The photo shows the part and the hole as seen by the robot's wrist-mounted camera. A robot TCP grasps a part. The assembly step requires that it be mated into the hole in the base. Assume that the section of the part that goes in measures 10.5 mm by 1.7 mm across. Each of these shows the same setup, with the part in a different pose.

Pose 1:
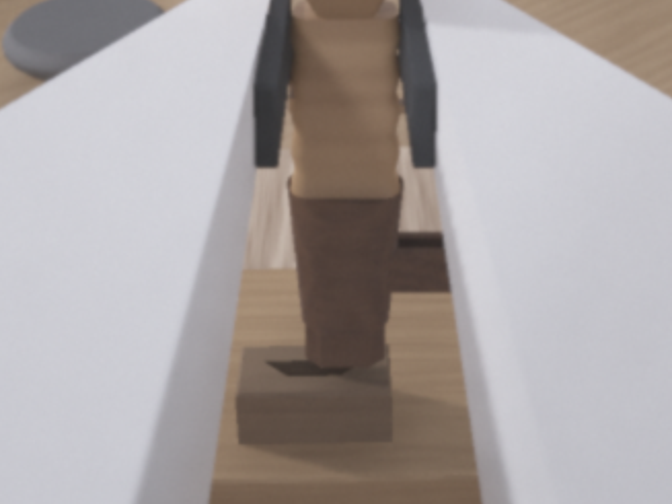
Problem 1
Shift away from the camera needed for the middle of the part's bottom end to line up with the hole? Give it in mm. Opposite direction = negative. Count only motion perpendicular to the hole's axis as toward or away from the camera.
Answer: 0.4

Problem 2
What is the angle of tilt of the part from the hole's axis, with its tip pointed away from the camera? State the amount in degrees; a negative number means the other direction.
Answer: -6

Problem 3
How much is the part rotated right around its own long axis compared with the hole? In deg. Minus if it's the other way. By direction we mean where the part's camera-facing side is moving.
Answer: 0

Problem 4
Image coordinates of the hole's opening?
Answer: (314, 368)

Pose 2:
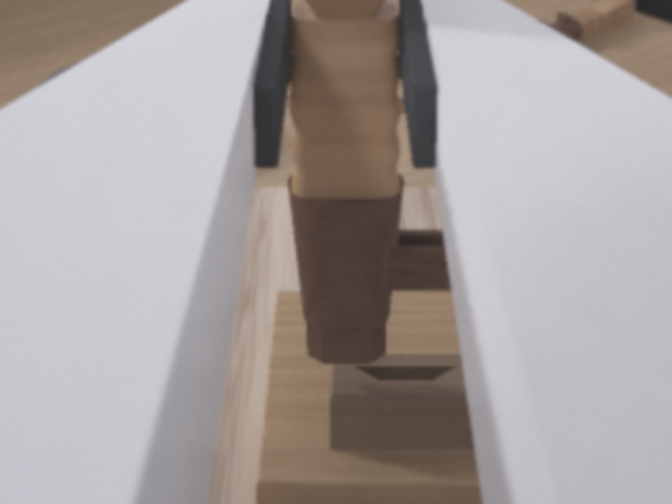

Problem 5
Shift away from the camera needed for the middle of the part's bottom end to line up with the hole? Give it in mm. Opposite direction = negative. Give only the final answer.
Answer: 1.2

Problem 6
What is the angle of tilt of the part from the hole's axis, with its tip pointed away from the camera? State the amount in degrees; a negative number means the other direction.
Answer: 0

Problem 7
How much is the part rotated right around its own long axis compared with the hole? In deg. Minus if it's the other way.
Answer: 0

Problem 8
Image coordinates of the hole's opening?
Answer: (405, 373)

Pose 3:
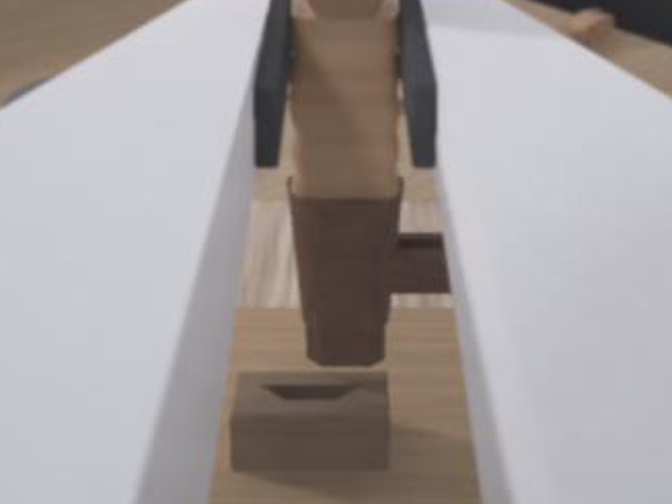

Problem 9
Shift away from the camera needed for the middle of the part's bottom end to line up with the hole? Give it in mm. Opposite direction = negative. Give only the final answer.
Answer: -3.0

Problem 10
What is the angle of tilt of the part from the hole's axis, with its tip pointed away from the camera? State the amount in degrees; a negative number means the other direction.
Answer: 0

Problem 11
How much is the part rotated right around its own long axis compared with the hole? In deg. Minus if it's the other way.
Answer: -2

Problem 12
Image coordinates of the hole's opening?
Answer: (310, 392)

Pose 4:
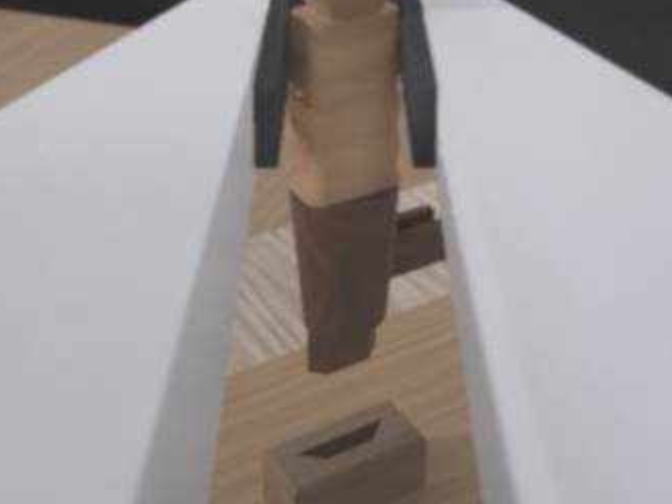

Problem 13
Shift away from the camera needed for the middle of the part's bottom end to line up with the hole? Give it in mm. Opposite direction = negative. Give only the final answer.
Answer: -0.1

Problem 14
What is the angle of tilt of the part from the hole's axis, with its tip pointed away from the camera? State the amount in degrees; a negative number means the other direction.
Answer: 0

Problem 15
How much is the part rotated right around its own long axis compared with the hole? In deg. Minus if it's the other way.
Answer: 0

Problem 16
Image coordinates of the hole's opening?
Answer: (344, 442)

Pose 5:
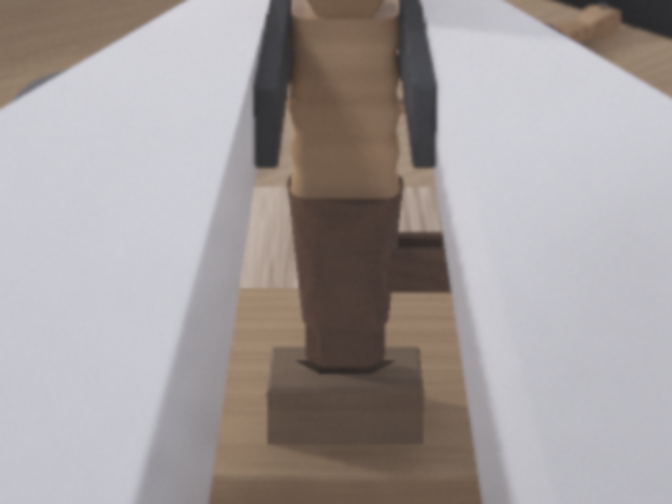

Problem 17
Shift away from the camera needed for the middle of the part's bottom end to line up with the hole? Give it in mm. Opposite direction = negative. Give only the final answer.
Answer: 0.0

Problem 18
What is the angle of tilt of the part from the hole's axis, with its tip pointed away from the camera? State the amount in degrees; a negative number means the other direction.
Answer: 0

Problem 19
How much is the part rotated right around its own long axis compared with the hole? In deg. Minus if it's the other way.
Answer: 0

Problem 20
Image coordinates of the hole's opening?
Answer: (345, 366)

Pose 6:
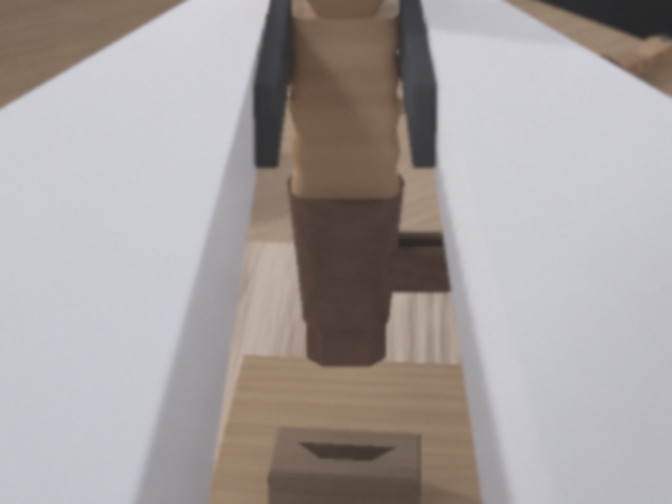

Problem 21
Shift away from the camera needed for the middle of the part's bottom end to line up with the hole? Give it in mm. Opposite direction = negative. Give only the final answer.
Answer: 0.3

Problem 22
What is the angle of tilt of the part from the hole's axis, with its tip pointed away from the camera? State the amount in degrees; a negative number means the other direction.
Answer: 0

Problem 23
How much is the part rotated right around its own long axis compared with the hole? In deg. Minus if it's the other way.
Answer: 4

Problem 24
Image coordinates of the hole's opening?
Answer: (346, 452)

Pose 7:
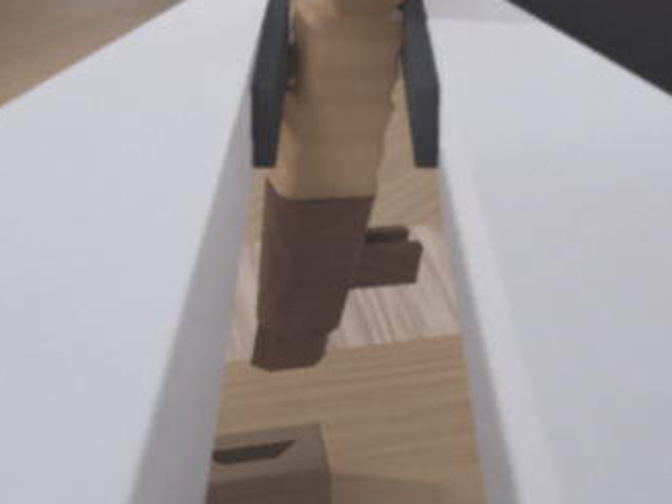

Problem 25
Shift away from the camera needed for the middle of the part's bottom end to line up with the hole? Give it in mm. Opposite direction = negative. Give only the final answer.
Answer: -0.8

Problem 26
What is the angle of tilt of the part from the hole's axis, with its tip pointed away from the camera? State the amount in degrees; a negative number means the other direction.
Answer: -1

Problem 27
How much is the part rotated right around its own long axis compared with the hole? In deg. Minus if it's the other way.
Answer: 13

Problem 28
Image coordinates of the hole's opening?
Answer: (249, 453)

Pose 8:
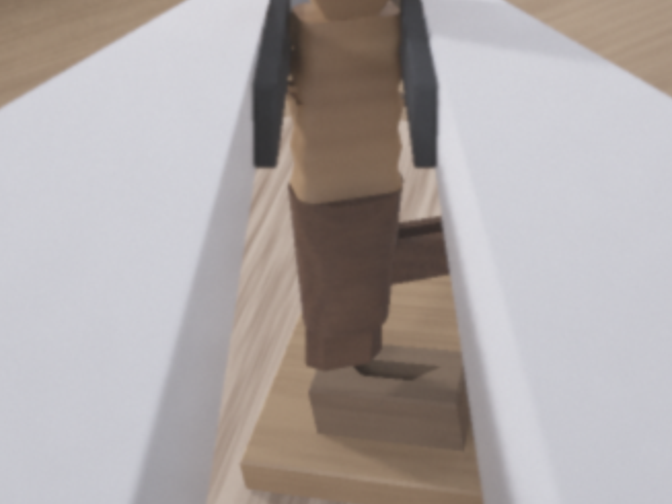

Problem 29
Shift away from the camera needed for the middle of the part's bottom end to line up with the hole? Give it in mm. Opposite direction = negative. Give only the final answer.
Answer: 0.3

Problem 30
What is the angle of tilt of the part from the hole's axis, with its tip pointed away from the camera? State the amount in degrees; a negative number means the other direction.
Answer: -9

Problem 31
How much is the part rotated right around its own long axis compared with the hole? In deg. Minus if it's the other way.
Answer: 33

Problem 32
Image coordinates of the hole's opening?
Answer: (388, 369)
